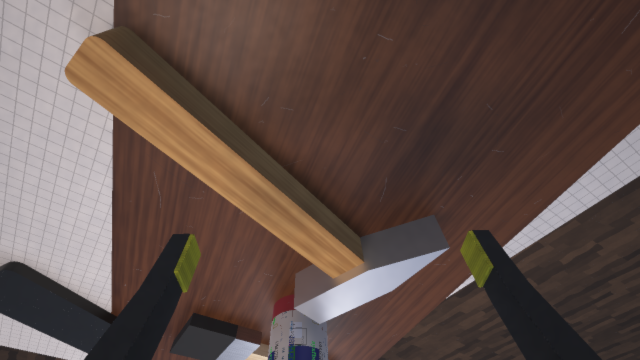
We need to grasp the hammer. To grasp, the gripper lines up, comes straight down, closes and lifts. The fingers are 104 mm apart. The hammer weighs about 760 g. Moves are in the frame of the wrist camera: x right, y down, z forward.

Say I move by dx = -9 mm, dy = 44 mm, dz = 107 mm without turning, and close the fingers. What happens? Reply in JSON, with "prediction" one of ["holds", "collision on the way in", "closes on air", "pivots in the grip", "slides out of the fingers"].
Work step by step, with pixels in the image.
Open fingertips: (244, 272) and (383, 270)
Their height above the table: 16 mm
Way in: a finger hits the hammer at (388, 283).
Answer: {"prediction": "collision on the way in"}
